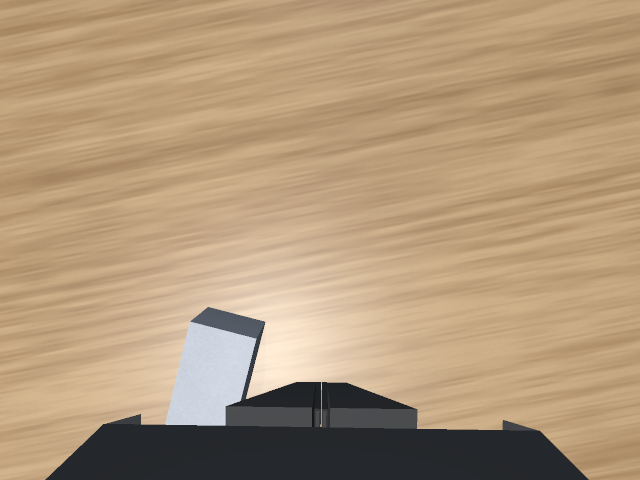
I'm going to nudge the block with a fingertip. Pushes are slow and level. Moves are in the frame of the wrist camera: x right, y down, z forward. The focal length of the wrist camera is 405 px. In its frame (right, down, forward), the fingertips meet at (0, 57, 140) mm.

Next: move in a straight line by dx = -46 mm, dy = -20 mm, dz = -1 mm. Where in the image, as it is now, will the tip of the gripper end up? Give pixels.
(188, 347)

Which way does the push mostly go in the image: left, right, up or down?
left

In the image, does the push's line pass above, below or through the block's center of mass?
Above it

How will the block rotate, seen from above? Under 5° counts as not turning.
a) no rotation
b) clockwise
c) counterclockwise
c
